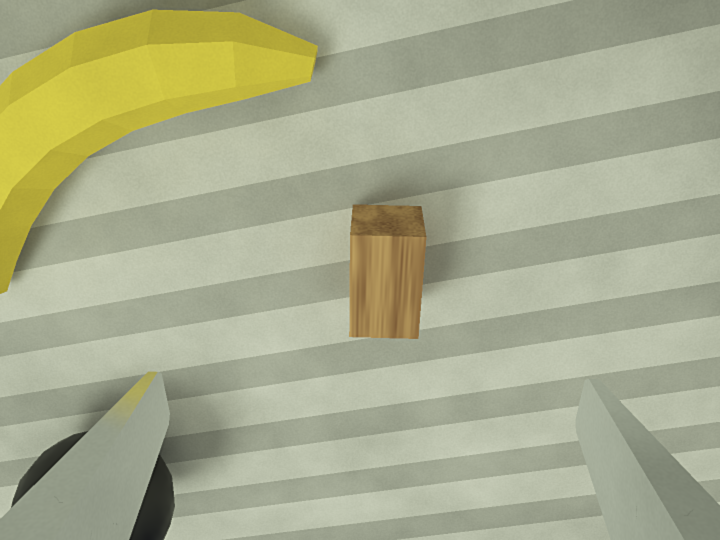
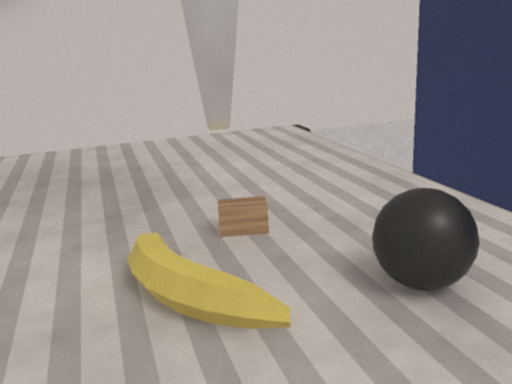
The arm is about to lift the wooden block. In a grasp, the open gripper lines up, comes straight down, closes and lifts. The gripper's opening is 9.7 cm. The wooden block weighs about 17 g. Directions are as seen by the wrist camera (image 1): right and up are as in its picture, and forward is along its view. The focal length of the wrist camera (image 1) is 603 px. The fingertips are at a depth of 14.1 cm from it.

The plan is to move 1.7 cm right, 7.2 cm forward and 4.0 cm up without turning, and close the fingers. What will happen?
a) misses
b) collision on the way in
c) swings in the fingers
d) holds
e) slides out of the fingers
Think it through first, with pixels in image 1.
Open fingertips: [280, 238] and [554, 241]
Their height above the table: 1.8 cm
Way in: clear.
The fingers overlap it by 0.8 cm from their tips.
Width at the pads: 2.7 cm
Once gripped, the pads press on it head-on.
Weight: about 17 g
Center of mass: [385, 271], 1.6 cm horizontally from the middle of where it's gripped
The pads can hold that.
Answer: d

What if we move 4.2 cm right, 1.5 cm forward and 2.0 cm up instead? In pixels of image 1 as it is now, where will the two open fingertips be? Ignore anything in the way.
[343, 305] and [719, 311]
